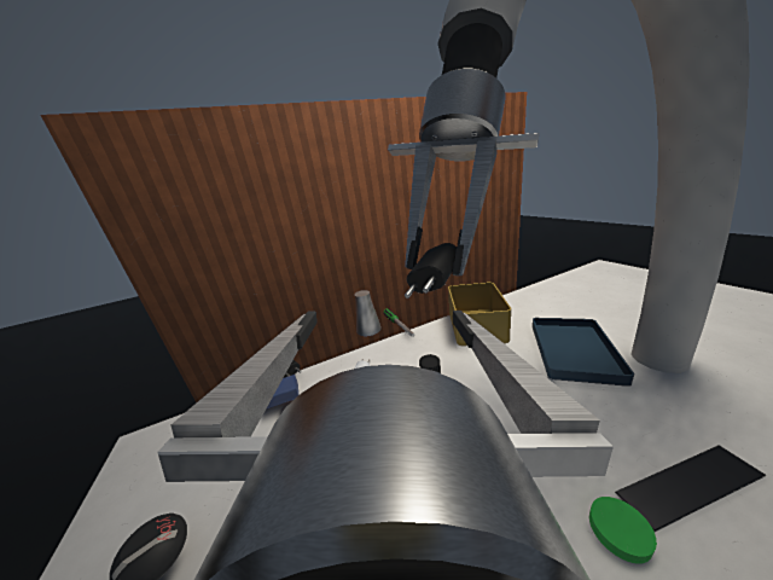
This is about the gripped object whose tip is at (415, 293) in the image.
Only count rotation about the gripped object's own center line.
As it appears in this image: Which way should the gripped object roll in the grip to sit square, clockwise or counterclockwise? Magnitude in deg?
Clockwise, 30.1°
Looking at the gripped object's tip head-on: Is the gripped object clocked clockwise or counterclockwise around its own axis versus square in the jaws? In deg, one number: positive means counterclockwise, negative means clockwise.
30.1
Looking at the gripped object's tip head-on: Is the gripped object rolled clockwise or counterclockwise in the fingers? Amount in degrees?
Counterclockwise, 30.1°
